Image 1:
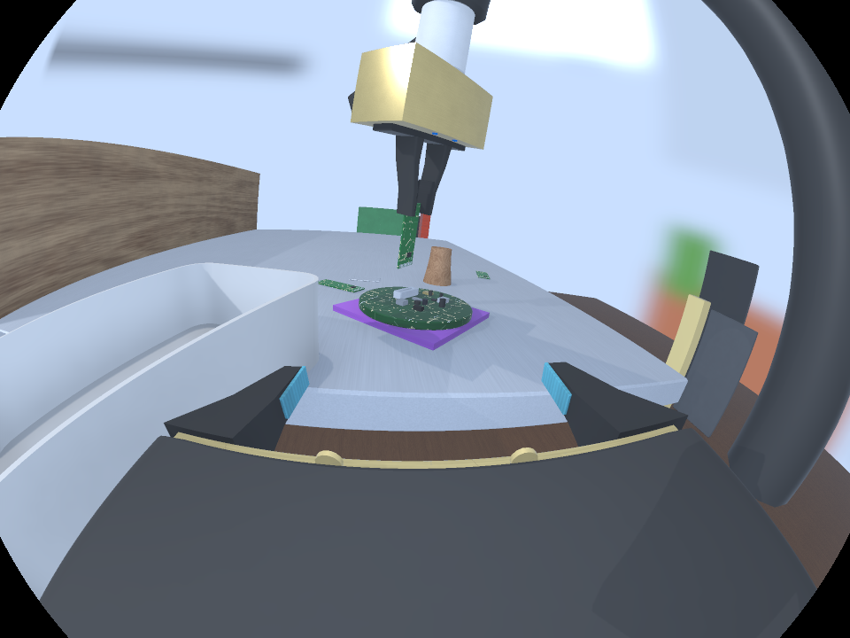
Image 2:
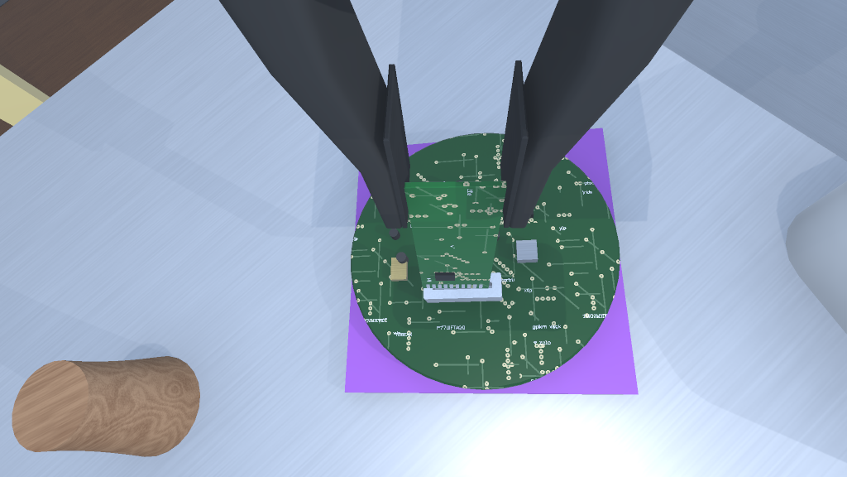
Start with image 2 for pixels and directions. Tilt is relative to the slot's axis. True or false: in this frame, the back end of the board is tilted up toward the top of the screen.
True
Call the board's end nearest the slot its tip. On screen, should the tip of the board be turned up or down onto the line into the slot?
up
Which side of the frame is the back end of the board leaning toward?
Right
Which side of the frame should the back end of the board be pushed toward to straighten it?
Left
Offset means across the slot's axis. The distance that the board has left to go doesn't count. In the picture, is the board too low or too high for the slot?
It's too low in the picture.
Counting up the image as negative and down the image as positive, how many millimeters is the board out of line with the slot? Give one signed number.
+5.7 mm
